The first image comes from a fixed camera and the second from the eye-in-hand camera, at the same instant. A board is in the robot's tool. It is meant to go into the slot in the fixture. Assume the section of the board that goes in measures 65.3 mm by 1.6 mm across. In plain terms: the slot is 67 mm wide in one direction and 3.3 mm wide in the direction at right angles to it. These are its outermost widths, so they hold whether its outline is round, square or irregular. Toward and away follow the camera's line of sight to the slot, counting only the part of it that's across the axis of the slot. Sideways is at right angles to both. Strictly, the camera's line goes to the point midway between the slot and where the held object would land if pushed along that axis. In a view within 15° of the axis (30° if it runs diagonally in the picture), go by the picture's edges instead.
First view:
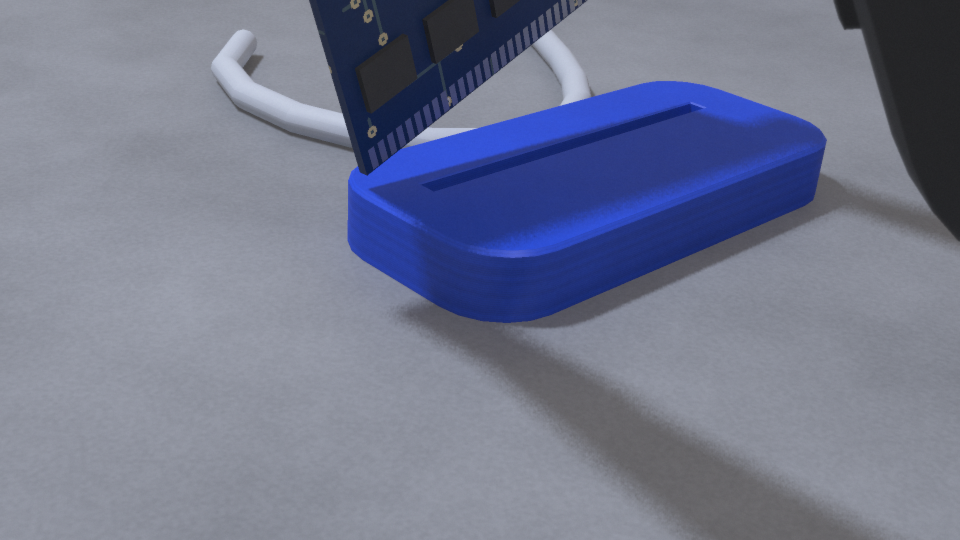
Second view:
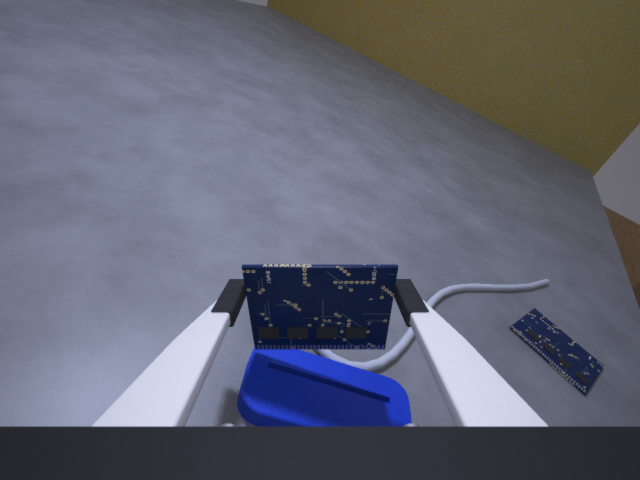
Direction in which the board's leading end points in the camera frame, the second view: [0.00, 0.80, 0.60]

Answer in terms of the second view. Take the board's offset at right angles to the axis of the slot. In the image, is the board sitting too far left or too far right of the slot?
Left

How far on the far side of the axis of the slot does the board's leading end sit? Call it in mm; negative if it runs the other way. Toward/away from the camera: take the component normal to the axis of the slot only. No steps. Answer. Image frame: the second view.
2.6

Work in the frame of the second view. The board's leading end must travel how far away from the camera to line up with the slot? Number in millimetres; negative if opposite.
-2.6
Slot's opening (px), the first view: (576, 141)
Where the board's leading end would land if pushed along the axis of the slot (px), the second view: (311, 364)
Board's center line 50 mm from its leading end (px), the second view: (320, 274)

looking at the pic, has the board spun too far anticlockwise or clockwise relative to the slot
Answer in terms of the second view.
anticlockwise

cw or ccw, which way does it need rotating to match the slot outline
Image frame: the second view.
cw
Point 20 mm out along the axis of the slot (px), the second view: (345, 359)
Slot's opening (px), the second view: (330, 382)

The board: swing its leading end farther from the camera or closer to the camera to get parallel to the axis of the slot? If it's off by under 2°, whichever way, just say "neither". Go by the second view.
Closer

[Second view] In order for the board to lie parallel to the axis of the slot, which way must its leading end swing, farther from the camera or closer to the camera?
Closer
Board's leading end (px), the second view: (320, 348)
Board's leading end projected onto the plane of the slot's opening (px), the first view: (497, 142)
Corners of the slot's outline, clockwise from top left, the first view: (419, 183), (690, 102), (704, 107), (434, 190)
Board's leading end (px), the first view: (503, 63)
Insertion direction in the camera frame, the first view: [-0.06, 0.88, 0.47]
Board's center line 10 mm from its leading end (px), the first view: (494, 10)

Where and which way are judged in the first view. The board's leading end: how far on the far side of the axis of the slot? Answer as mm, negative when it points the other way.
-3.5

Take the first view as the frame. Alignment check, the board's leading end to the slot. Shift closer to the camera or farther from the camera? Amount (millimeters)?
Farther, 3.5 mm
